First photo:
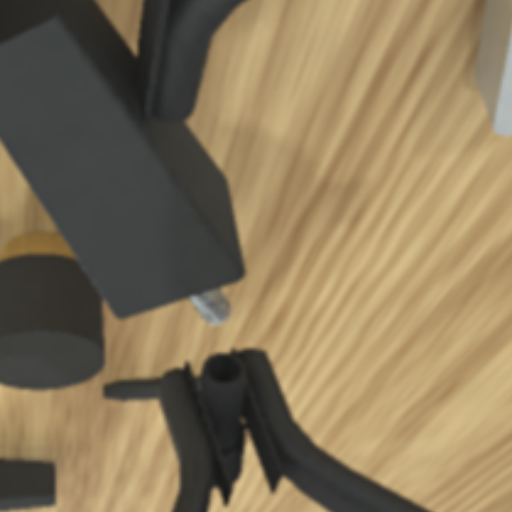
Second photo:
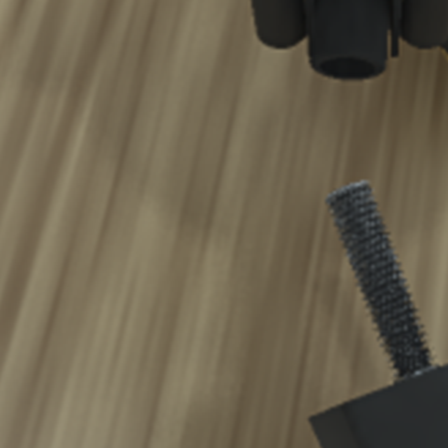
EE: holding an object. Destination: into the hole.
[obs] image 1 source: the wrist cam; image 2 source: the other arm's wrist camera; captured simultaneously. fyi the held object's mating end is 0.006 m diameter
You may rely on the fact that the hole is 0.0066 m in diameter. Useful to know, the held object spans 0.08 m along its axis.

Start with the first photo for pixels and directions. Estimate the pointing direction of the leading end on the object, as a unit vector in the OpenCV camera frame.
[0.48, 0.51, 0.72]
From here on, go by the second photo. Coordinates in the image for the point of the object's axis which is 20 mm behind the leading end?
(406, 347)
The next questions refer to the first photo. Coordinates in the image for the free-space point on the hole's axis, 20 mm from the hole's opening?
(229, 307)
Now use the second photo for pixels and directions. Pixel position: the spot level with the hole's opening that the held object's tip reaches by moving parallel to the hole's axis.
(352, 80)
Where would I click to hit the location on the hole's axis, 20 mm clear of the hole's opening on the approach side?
(339, 233)
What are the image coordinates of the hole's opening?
(347, 68)
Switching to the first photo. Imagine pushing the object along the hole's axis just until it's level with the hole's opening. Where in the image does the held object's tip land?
(214, 354)
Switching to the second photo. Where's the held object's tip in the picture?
(346, 190)
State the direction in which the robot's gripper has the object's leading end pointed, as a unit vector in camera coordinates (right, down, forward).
[-0.35, -0.92, 0.16]
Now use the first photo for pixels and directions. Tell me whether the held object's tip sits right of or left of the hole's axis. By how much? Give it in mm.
2.1 mm left
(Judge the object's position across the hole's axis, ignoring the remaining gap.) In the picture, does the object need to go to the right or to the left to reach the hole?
It needs to go to the right.
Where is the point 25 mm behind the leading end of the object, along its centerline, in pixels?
(168, 241)
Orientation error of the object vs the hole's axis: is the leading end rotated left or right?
Right
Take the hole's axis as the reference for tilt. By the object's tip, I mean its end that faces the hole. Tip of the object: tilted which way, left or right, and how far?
22° to the right
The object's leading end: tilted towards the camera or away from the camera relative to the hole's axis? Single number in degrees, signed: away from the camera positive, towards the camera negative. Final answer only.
8
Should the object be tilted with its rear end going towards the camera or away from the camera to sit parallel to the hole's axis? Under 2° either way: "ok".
Away
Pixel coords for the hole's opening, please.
(224, 369)
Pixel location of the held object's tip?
(217, 312)
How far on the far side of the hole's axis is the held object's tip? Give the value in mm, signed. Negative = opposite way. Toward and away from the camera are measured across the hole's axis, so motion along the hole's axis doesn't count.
3.5
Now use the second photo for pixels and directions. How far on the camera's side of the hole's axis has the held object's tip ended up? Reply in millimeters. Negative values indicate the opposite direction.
-4.1
